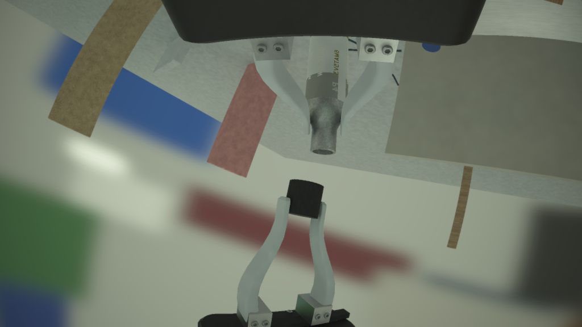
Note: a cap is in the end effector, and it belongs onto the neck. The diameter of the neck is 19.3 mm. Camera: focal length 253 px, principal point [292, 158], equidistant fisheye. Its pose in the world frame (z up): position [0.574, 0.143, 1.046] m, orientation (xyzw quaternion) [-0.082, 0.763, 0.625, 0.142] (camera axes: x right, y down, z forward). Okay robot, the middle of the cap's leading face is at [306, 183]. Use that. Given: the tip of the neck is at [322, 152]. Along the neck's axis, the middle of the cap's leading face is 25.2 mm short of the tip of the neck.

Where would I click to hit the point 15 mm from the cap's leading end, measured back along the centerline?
[302, 203]

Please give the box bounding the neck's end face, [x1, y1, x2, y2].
[310, 148, 335, 155]

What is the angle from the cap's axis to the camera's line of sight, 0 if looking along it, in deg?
80

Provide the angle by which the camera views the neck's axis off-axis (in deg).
76

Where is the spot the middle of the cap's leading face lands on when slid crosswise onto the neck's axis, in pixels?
[320, 185]

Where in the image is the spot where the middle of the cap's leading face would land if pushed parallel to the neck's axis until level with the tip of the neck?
[309, 150]

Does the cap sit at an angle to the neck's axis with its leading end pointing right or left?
Right

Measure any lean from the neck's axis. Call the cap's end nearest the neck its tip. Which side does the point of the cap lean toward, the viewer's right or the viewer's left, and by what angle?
The viewer's right, 6°

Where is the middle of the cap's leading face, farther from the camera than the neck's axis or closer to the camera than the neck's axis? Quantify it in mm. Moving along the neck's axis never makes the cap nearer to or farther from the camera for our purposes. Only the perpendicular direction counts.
Can't tell exactly from this view: somewhere between 6 mm closer and 7 mm farther. A closer look or another angle would help.

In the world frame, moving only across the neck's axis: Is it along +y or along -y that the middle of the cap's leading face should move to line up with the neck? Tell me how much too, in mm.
Hard to tell from this view: probably between 9 mm -y and 4 mm +y. A closer look or another angle would help.

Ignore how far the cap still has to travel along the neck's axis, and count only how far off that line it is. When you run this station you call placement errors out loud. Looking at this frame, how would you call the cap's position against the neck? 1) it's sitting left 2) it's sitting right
1

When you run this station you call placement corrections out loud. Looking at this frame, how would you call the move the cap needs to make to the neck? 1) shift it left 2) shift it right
2

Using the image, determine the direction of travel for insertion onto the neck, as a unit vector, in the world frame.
[0.22, 0.00, -0.98]

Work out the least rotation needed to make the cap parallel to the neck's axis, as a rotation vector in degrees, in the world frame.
[-3, -6, -1]

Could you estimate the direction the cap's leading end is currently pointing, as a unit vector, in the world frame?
[0.12, 0.06, -0.99]

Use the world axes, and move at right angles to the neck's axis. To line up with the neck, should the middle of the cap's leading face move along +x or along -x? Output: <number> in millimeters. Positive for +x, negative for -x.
-10
